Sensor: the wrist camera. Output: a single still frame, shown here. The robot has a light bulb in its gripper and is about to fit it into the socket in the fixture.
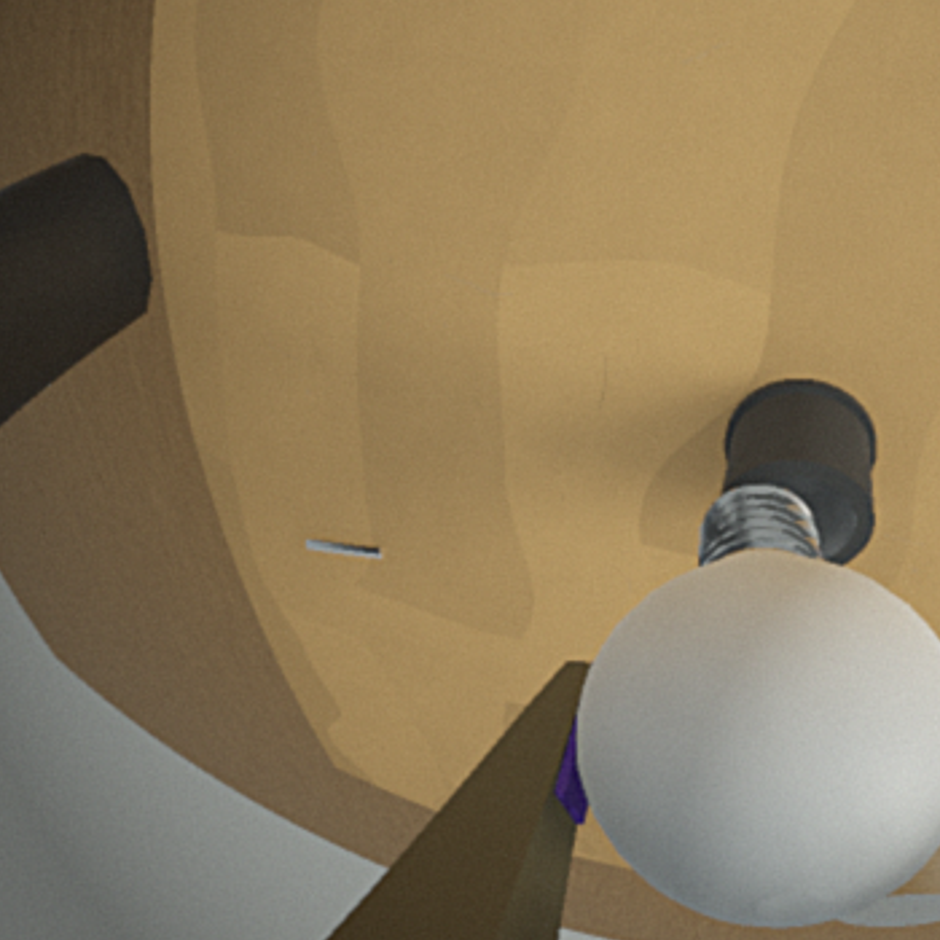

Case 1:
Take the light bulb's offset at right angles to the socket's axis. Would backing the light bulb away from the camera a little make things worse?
Yes

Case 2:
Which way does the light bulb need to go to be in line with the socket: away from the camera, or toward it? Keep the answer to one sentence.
It needs to go toward the camera.

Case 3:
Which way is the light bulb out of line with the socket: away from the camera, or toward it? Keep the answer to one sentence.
It is out of line away from the camera.

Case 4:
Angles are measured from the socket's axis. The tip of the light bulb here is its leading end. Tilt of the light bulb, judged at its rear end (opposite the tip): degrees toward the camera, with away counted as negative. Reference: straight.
10.8°

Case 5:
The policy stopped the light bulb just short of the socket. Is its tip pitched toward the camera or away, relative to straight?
Its tip is pitched away from the camera.

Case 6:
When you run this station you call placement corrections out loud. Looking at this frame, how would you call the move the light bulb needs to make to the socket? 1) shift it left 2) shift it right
2

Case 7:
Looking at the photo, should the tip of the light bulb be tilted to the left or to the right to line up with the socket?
To the right.
